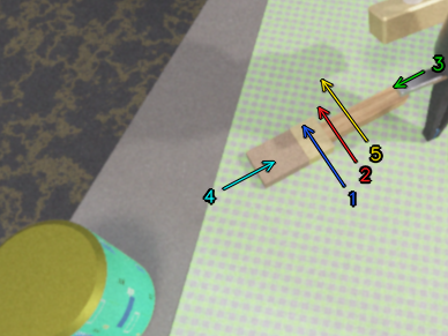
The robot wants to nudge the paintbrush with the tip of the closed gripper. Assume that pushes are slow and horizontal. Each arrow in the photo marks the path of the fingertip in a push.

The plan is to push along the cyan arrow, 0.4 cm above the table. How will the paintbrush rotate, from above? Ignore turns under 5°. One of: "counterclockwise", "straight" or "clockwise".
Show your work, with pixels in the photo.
The push goes from [223, 188] to [273, 162].
In the photo, it goes mostly right.
The center of mass is at [323, 134].
The push's line passes through the center of mass.
Pushing right, through the center of mass, slides it with almost no turn.
Answer: straight
